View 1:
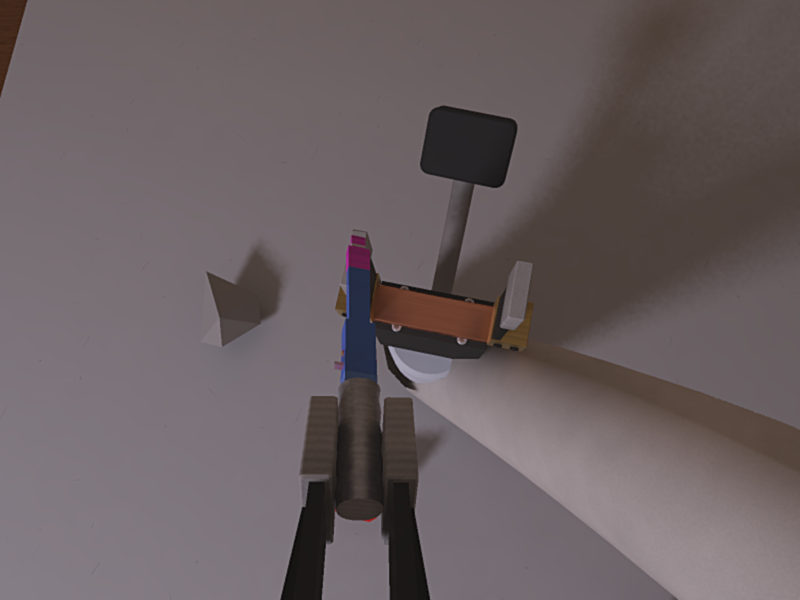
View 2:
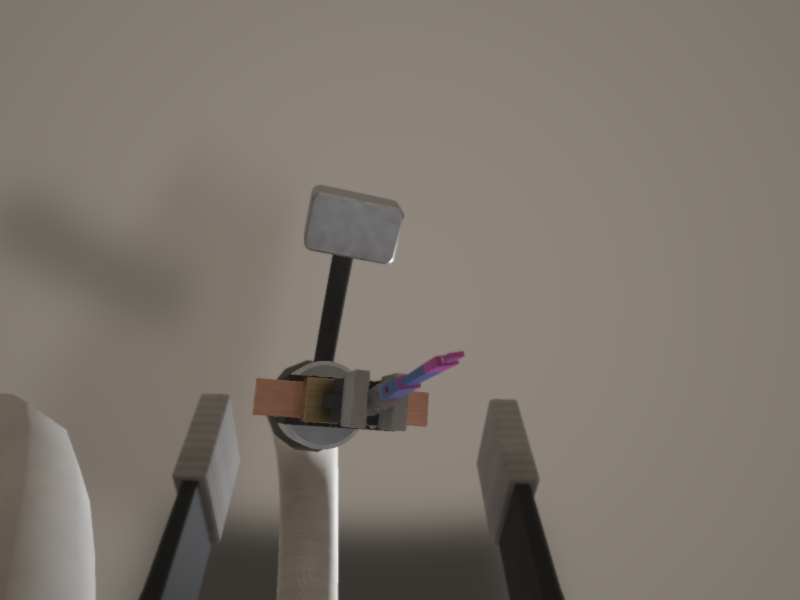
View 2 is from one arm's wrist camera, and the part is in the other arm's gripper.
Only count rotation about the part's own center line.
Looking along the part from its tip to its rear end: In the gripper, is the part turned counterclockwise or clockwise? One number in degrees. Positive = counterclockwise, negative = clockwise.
13.4

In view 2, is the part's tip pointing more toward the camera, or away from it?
toward

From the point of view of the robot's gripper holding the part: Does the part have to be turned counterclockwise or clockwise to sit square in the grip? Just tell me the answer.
counterclockwise

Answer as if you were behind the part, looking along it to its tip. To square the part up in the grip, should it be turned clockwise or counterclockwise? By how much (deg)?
counterclockwise, 13.4 deg

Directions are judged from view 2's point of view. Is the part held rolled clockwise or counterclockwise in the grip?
counterclockwise
